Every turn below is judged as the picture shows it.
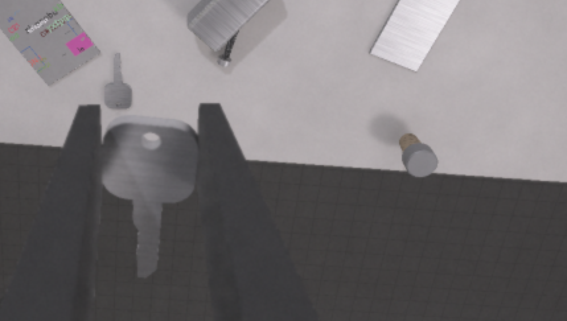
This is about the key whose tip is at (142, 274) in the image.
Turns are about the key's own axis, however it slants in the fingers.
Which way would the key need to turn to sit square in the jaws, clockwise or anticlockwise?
Anticlockwise
